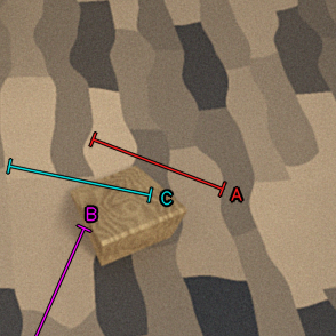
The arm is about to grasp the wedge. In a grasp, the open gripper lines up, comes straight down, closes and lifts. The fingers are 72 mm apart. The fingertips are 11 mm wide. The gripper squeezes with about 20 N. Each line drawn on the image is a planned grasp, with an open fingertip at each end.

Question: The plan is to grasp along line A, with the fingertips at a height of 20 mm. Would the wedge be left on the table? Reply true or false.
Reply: true
